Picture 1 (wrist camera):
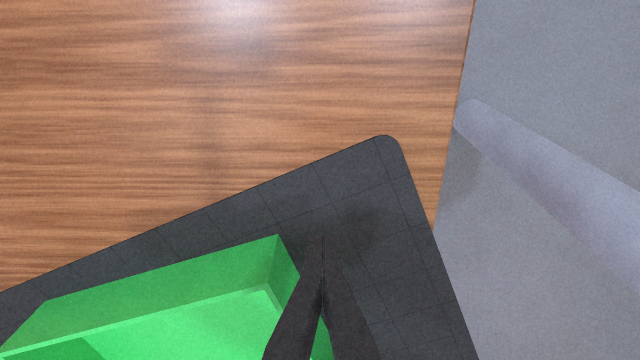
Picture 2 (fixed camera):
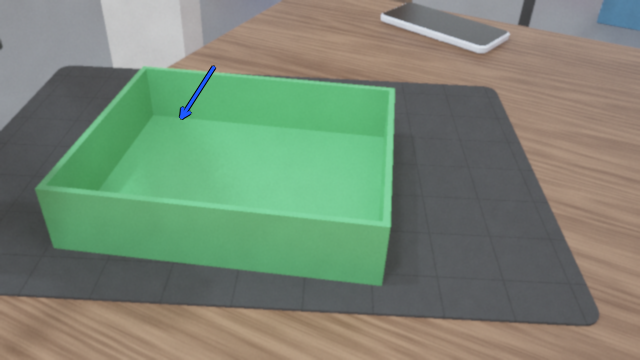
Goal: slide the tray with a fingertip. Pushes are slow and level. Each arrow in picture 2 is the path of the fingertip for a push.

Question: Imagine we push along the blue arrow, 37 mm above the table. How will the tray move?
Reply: It slides, and turns counterclockwise by about 20° (seen from above).
